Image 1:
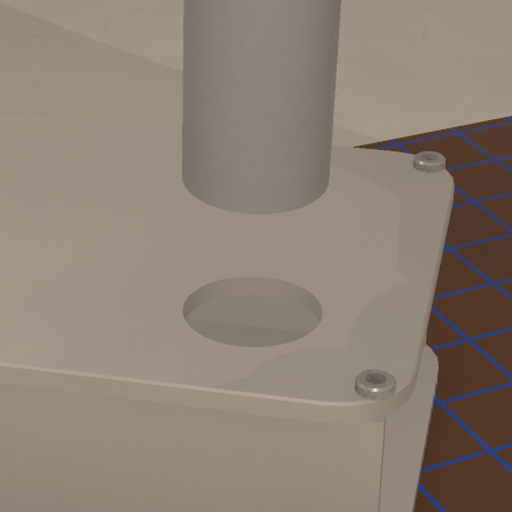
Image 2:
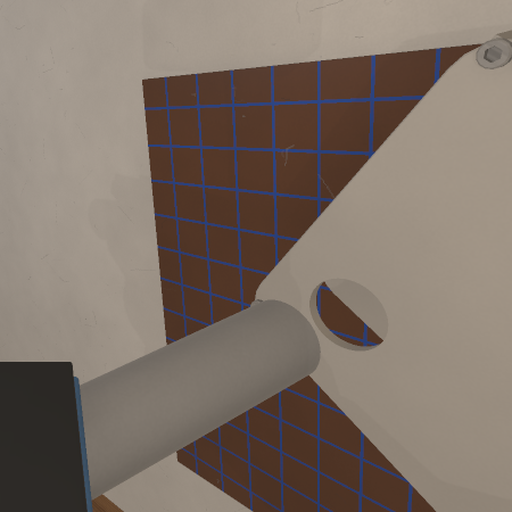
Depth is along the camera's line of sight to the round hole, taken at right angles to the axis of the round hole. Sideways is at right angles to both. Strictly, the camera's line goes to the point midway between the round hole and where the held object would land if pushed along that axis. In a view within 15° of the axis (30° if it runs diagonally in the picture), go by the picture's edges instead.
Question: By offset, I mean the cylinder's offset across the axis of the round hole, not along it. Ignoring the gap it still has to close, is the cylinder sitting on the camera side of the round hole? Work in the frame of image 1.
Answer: Yes

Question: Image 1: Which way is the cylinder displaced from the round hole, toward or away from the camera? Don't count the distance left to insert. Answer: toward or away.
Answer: toward

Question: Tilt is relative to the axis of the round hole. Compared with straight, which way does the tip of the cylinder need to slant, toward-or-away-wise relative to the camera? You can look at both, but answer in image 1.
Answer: Toward the camera

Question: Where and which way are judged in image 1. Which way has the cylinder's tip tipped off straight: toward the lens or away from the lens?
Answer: Away from the lens, by 4°.
